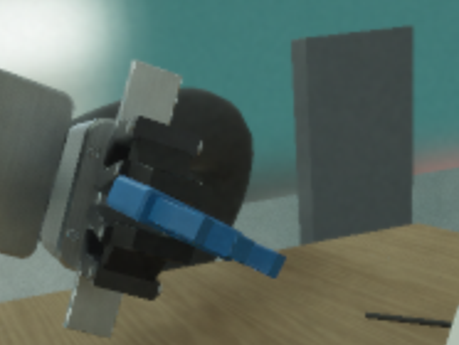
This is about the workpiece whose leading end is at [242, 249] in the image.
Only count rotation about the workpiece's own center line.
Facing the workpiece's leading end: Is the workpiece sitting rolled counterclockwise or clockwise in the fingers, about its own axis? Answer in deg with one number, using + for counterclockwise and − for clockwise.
-7
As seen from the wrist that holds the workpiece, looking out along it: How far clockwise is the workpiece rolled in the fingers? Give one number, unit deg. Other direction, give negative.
-7
